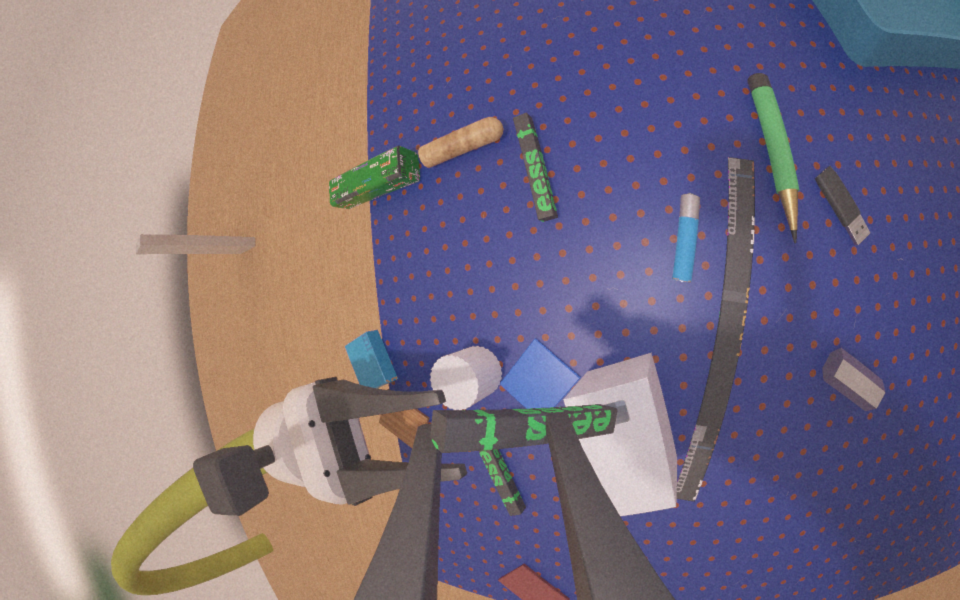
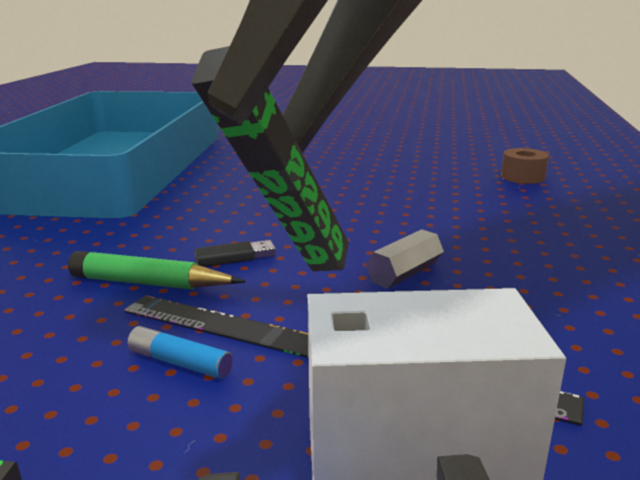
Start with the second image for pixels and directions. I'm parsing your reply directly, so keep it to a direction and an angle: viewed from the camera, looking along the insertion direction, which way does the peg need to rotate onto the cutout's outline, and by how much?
counterclockwise 18.6°
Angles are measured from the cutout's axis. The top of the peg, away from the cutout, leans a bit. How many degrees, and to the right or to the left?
18.3° to the left
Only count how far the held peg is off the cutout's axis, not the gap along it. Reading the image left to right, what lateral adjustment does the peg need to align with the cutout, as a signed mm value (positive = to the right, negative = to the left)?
+5.9 mm
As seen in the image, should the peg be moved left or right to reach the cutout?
Right
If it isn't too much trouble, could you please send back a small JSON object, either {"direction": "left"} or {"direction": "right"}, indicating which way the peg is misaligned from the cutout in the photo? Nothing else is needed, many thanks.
{"direction": "left"}
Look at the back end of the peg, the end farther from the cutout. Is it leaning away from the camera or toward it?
Toward it
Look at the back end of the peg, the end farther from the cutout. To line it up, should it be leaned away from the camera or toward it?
Away
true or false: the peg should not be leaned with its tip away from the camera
true
